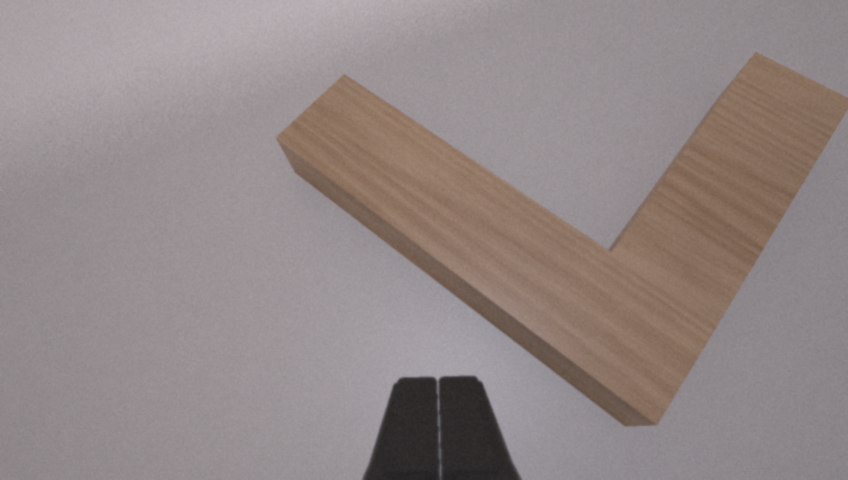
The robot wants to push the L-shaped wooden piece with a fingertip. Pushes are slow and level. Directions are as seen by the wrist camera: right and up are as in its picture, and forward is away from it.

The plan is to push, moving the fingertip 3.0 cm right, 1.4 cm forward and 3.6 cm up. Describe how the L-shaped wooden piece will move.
It slides along with almost no turn.
